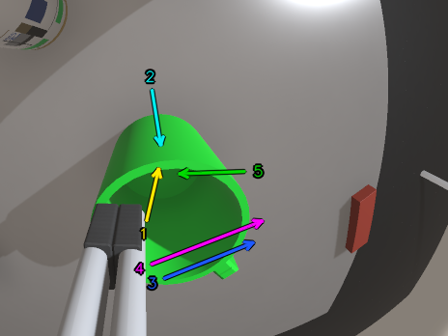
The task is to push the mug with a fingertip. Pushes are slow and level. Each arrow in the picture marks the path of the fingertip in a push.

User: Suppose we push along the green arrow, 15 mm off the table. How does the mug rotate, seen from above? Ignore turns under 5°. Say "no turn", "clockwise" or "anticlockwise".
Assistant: no turn
